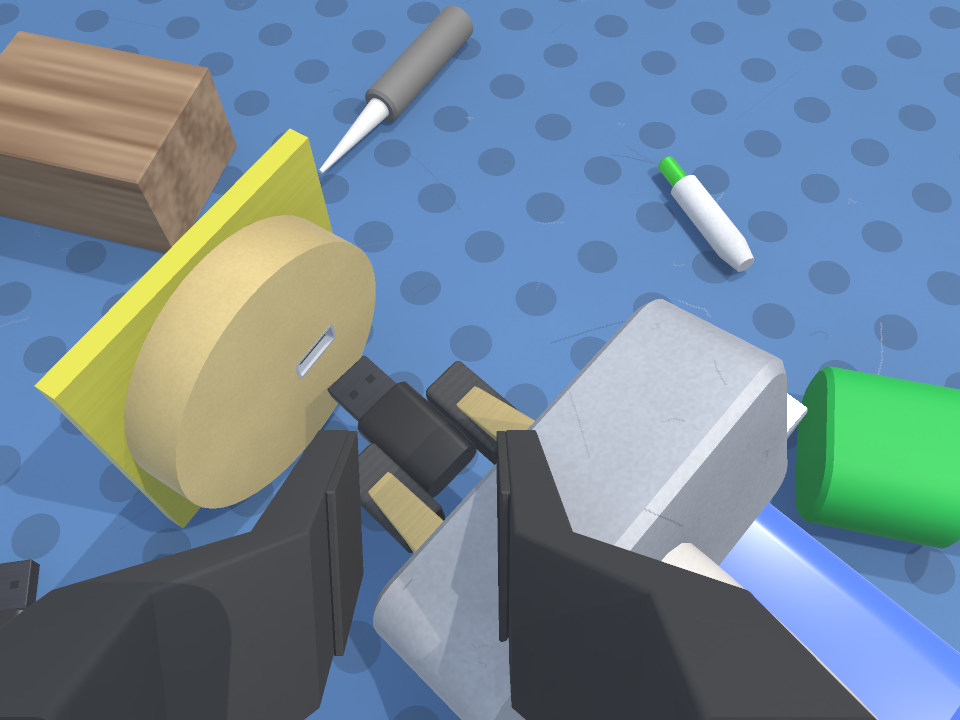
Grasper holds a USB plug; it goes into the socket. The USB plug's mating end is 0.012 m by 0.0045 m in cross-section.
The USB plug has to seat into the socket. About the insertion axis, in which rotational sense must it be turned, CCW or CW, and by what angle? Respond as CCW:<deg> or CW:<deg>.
CW:5.4
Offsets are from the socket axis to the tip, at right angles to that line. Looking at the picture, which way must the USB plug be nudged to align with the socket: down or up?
Up
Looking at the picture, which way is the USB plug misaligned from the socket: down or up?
Down
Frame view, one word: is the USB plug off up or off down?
down
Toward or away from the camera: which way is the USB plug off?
Away from the camera
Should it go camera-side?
Yes.
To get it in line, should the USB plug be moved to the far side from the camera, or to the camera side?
To the camera side, 2.8 mm.
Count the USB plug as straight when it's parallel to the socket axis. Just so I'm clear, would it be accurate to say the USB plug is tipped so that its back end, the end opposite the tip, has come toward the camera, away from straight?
Yes
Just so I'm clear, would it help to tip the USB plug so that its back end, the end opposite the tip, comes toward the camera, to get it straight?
No
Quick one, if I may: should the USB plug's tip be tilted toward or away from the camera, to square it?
Toward
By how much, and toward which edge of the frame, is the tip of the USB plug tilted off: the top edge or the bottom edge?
11.0° toward the top edge
